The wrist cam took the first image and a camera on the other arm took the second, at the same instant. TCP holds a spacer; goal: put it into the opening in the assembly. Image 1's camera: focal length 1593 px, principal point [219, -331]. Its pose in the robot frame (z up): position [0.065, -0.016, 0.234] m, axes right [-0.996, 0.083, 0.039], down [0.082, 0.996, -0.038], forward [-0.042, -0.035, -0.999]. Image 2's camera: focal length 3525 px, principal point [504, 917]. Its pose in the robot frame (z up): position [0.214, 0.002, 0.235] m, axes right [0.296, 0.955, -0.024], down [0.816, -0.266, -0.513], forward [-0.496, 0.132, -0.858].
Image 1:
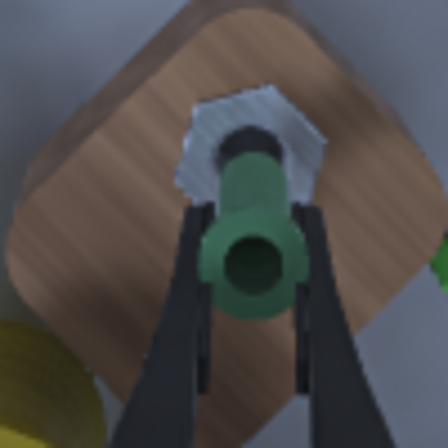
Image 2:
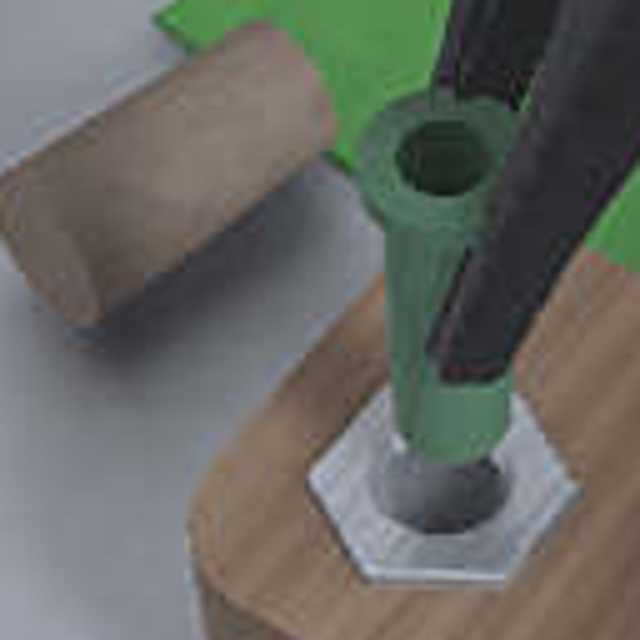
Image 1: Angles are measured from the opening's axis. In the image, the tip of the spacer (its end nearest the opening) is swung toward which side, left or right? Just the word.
right
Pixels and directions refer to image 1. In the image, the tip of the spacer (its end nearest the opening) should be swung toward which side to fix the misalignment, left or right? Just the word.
left
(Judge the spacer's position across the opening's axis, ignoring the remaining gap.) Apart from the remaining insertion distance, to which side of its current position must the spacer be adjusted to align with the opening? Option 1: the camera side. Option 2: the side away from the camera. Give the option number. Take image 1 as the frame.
1
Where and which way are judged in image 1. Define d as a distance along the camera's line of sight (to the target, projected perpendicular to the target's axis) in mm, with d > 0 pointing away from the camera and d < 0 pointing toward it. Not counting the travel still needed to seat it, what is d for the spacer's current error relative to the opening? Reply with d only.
1.0
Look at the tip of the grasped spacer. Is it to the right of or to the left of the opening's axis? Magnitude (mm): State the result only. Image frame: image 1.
left, 0.3 mm
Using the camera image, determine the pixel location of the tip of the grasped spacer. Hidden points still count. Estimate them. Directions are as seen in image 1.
[253, 187]
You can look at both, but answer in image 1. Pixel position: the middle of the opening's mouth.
[251, 163]
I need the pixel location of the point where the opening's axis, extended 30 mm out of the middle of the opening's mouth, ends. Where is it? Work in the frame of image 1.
[267, 237]
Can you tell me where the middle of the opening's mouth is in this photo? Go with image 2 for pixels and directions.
[441, 477]
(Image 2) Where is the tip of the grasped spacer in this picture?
[452, 413]
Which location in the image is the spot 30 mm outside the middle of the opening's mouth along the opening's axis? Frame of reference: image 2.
[423, 196]
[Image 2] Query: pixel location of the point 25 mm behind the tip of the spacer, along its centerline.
[444, 188]
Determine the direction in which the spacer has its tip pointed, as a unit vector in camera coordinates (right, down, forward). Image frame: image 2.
[0.01, 0.46, 0.89]
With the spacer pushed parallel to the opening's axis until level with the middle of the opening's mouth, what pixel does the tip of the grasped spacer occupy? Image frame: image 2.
[456, 476]
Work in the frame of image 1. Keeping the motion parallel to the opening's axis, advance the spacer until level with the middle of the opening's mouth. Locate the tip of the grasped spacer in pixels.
[250, 171]
